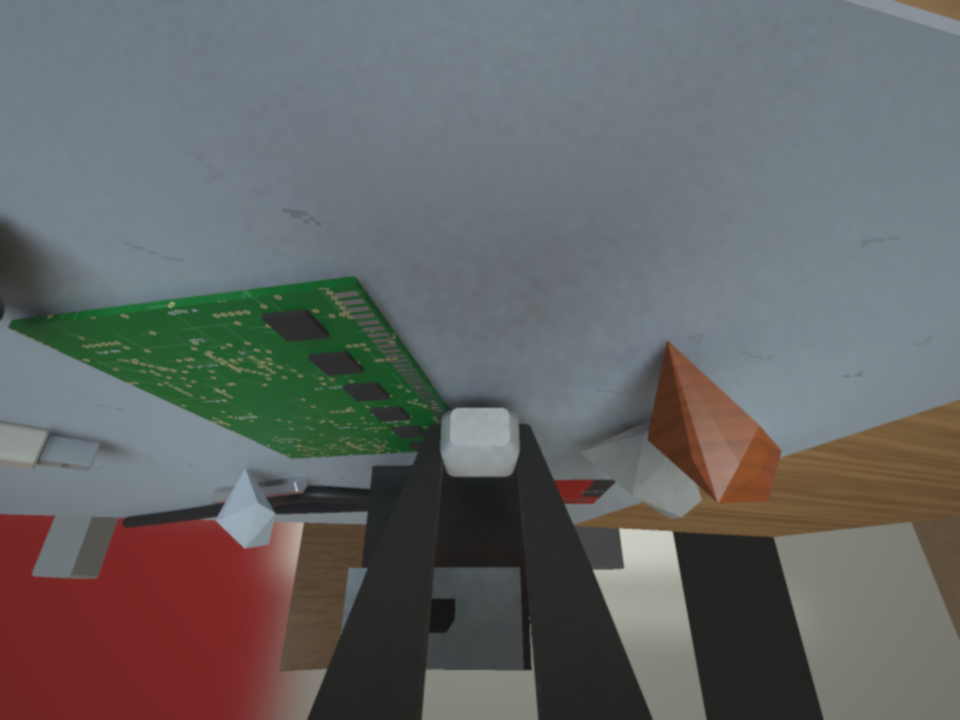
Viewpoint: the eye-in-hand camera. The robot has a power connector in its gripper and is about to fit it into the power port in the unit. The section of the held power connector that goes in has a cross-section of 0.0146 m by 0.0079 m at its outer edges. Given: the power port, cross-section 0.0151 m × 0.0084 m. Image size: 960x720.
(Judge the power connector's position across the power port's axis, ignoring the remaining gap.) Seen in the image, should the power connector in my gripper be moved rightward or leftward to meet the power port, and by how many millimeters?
Leftward, 15.1 mm
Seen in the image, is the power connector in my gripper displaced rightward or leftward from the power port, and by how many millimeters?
Rightward, 15.1 mm
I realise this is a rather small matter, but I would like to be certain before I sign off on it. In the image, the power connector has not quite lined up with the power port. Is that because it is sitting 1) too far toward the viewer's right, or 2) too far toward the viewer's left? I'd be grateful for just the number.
1
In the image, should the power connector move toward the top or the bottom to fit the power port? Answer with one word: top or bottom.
bottom
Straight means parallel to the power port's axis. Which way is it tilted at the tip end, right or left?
left
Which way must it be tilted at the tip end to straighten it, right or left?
right
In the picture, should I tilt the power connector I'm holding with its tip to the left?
No
